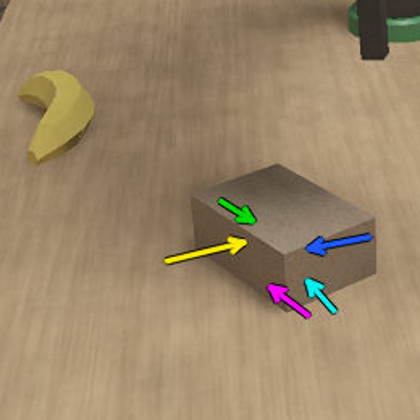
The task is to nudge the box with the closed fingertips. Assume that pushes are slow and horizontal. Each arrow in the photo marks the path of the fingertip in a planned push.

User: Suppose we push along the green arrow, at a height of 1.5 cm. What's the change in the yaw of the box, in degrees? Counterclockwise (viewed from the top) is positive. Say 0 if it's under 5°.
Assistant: 0
